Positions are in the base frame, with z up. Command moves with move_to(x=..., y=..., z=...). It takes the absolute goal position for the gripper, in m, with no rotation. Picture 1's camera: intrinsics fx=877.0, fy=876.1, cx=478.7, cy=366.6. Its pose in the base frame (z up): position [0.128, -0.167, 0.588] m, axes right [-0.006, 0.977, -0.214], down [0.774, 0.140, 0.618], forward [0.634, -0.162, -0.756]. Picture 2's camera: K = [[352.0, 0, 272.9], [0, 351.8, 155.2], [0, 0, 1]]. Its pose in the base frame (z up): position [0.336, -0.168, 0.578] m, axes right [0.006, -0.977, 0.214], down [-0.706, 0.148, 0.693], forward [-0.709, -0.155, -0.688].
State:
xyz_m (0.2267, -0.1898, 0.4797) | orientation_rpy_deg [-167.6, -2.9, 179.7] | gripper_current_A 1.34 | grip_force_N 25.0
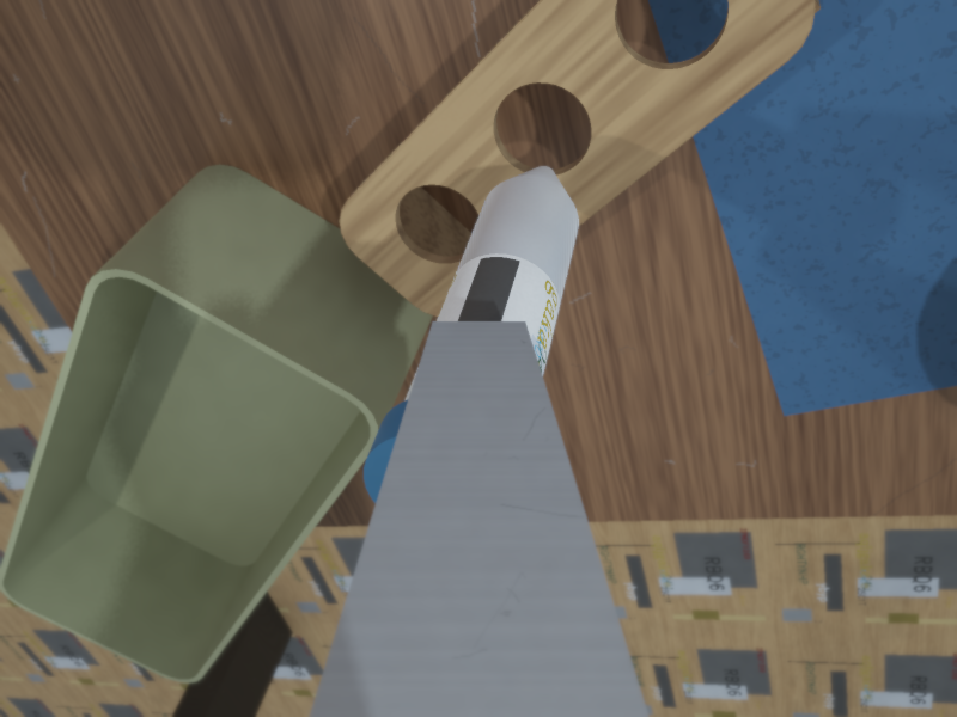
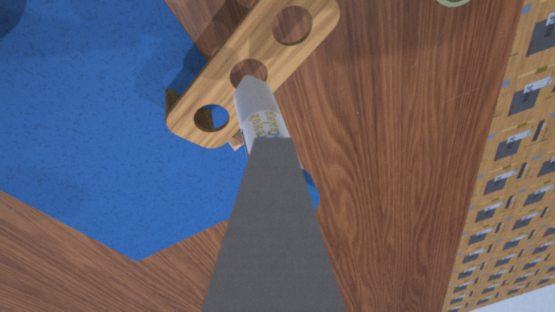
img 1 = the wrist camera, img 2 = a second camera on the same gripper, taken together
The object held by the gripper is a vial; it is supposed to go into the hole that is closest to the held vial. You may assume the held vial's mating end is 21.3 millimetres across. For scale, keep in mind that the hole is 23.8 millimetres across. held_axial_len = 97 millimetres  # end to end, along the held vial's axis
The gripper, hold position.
move_to(x=0.2267, y=-0.1898, z=0.4797)
